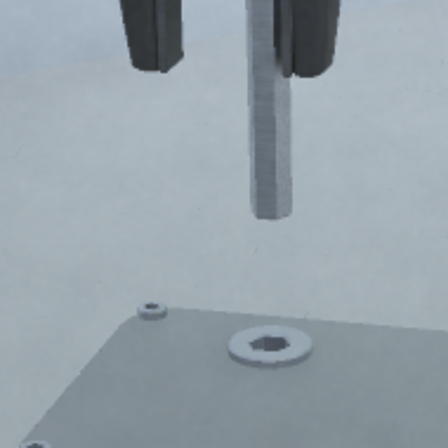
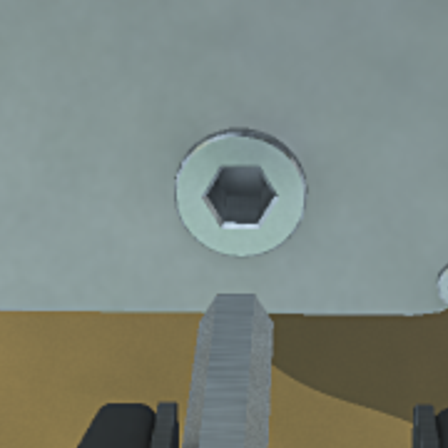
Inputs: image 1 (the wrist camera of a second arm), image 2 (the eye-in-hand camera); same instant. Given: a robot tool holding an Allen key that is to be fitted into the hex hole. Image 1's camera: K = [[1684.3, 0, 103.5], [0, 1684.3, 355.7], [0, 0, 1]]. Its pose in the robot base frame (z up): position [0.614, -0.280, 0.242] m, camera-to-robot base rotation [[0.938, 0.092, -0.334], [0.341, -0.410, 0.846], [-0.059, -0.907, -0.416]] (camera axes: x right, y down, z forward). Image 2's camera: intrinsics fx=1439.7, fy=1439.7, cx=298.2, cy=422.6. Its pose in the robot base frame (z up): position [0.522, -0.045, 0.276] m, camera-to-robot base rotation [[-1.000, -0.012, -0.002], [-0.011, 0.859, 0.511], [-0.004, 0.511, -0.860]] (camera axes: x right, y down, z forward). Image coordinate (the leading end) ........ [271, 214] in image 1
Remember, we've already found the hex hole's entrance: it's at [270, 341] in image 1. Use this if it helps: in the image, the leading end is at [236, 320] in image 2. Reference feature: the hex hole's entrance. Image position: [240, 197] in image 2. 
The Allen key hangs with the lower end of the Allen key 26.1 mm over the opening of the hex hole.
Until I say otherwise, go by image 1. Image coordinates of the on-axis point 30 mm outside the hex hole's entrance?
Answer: [267, 204]
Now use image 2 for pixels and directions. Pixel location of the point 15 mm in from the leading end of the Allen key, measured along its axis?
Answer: [230, 383]
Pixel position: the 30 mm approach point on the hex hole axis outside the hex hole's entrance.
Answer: [230, 297]
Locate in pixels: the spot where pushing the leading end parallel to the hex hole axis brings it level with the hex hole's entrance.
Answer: [244, 232]
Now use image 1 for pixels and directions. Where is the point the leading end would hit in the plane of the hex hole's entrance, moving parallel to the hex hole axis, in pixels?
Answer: [273, 332]
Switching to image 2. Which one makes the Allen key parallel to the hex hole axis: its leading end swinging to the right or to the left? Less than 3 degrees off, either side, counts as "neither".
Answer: neither
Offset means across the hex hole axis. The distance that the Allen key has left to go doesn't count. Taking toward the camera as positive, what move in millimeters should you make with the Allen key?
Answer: 4.8 mm
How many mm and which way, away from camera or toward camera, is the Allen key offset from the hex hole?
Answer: 4.8 mm away from the camera.
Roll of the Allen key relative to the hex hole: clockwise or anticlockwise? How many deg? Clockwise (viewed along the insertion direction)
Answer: 0.0 degrees
